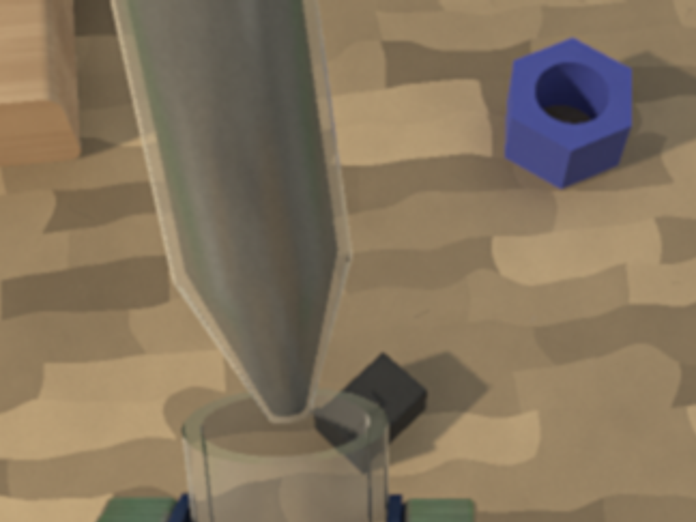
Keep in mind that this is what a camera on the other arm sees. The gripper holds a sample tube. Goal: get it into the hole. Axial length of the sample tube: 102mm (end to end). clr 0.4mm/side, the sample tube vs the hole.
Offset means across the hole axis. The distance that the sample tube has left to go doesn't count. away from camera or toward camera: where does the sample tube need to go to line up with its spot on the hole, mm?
away from camera, 4.7 mm

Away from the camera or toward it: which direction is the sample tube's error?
Toward the camera.

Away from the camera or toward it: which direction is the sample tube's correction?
Away from the camera.

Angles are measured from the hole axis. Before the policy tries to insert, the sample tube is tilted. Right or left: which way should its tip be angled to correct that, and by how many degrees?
Left, 6 degrees

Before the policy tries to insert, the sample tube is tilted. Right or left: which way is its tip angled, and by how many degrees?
Right, 6 degrees
